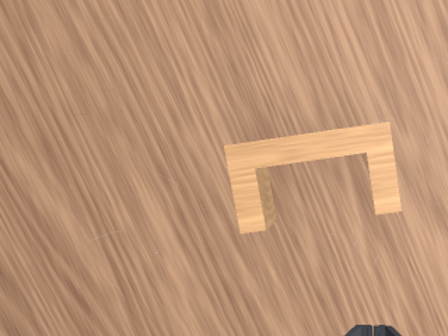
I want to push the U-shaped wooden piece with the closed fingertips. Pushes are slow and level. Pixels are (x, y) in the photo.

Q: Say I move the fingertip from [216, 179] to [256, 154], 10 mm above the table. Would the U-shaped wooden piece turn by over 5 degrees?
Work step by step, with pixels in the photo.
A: In the photo, it goes mostly right.
The center of mass is at [314, 164].
The push's line passes above the center of mass.
Pushing right, above the center of mass, turns it clockwise.
Answer: Yes
